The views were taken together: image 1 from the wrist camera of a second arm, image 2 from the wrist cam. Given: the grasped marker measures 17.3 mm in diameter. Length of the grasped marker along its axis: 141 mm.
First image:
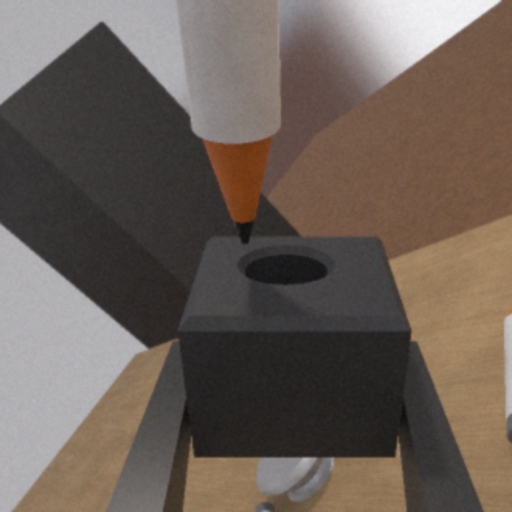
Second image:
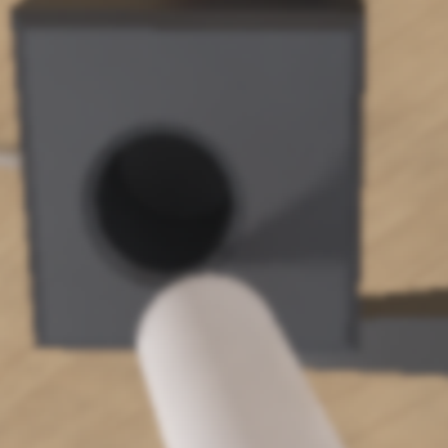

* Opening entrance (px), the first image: (286, 263)
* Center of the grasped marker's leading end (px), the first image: (245, 242)
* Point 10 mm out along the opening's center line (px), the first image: (285, 222)
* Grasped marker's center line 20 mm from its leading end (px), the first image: (239, 157)
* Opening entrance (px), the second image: (163, 207)
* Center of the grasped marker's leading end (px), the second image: (183, 286)
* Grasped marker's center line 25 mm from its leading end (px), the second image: (206, 341)
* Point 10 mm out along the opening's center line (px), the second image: (157, 225)
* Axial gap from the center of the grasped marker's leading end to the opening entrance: 6.5 mm
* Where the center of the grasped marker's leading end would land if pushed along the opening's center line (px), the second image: (186, 273)
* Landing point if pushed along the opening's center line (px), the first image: (246, 269)
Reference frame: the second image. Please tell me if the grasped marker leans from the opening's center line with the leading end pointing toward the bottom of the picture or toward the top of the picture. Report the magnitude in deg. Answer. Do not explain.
0 deg
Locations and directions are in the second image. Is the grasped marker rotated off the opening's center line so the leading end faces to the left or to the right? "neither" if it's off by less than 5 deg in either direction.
Left
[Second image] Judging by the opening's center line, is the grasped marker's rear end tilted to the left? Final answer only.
No
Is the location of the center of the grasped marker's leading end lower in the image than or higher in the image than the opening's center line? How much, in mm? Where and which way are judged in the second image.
9.2 mm lower
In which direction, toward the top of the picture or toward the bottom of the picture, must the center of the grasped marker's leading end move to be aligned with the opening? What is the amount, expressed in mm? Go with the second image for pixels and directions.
9.2 mm up
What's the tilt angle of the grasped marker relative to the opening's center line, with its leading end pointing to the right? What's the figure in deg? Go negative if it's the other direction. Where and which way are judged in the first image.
1
